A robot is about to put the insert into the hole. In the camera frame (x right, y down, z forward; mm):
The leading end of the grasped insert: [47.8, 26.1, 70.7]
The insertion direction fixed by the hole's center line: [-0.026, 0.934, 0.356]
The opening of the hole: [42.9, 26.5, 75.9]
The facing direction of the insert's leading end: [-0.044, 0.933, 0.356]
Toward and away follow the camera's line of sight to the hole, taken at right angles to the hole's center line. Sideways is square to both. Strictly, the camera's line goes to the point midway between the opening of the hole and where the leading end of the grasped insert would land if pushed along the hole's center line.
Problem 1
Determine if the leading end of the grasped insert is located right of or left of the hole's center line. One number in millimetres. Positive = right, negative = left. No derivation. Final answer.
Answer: 7
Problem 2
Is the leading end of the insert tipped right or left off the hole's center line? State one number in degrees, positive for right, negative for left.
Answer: -1
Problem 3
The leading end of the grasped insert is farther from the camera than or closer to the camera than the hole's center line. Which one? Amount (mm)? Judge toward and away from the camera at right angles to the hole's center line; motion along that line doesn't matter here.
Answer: Closer, 1 mm
